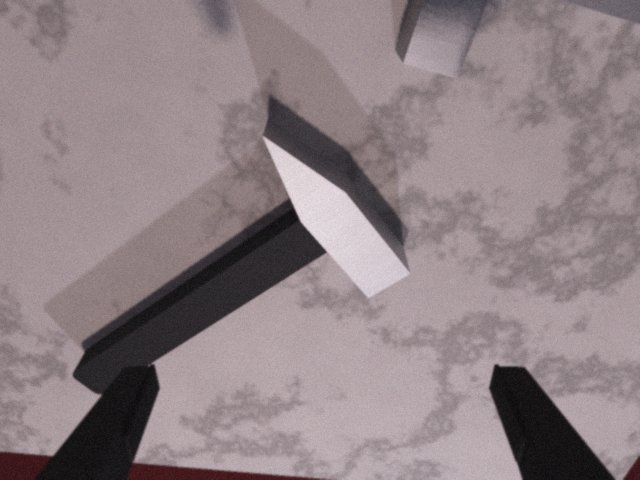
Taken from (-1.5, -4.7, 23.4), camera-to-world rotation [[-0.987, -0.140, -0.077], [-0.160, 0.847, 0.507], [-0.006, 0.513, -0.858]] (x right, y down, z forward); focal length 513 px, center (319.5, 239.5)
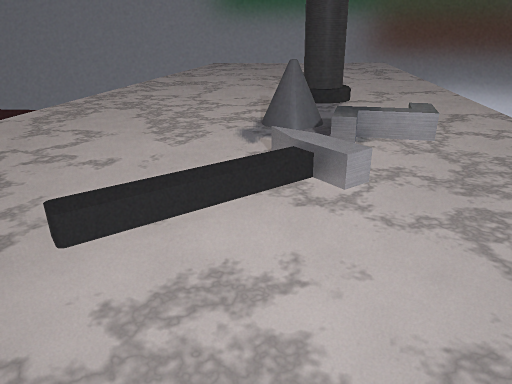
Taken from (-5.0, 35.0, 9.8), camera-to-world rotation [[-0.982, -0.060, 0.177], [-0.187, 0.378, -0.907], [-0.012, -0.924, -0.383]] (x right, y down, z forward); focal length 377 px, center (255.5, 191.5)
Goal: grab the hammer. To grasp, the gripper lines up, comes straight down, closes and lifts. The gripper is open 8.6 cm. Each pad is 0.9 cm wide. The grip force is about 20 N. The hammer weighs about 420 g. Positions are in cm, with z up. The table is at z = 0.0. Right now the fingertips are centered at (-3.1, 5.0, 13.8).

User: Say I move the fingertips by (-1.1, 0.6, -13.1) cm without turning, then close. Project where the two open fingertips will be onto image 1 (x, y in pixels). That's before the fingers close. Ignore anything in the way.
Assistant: (255, 187) and (433, 187)

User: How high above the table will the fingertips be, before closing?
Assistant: 0.7 cm

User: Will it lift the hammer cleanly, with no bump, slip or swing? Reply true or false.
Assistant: true

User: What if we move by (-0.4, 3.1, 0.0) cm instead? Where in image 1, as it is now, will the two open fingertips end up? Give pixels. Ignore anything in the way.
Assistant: (170, 453) and (467, 453)

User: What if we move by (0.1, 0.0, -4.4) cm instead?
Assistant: (193, 276) and (451, 276)

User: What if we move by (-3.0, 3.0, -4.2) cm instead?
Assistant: (273, 357) and (510, 357)

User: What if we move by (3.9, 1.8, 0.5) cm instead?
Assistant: (3, 422) and (330, 422)

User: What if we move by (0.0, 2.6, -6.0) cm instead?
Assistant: (201, 308) and (424, 308)

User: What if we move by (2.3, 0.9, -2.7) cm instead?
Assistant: (106, 323) and (385, 323)
